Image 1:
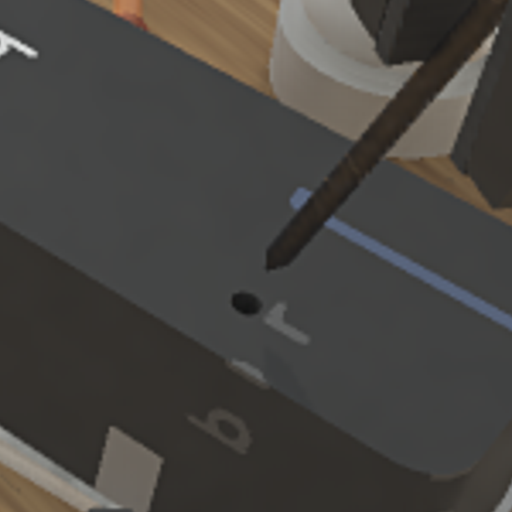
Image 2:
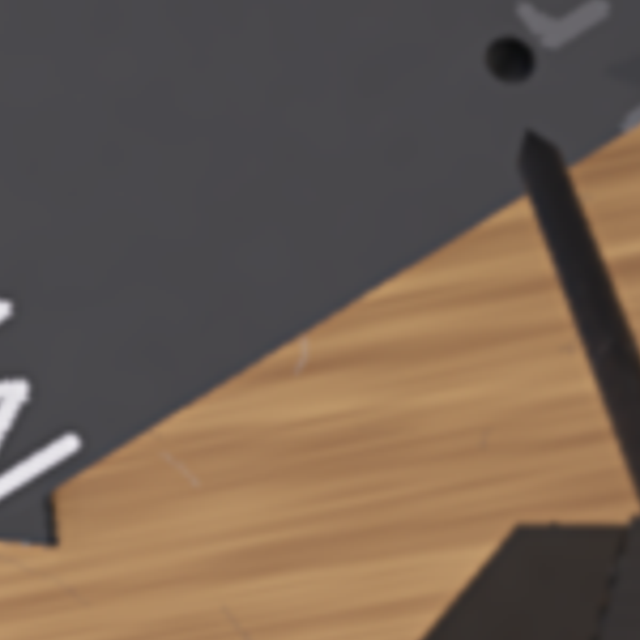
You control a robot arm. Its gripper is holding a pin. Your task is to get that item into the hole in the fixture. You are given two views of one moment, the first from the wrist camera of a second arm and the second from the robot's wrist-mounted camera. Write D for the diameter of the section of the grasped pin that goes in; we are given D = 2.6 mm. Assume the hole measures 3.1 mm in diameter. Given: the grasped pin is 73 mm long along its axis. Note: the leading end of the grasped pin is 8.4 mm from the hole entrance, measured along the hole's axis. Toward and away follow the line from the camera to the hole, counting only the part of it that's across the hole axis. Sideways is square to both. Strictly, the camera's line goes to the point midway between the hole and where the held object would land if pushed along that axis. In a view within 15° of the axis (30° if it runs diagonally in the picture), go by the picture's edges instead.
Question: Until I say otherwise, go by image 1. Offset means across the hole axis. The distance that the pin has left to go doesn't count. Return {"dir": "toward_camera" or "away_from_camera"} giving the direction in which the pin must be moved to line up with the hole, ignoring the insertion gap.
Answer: {"dir": "away_from_camera"}
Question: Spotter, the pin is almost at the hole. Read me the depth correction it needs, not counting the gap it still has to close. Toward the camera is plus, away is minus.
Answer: -2.7 mm
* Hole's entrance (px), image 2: (510, 60)
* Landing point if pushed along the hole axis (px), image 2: (555, 74)
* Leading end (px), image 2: (528, 131)
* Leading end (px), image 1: (267, 269)
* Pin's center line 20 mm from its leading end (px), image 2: (593, 301)
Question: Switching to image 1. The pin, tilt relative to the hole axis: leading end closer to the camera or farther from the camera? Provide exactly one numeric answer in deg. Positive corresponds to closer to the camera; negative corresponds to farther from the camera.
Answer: -18
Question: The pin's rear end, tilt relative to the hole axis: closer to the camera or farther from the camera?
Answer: Closer
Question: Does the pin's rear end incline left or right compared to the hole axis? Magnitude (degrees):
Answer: 10° right
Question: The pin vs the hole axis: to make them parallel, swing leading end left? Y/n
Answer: No
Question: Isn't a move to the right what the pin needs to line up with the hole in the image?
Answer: No
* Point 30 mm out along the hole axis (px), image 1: (312, 90)
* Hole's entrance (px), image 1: (246, 303)
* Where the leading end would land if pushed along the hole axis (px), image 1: (249, 324)
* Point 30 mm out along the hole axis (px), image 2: (388, 296)
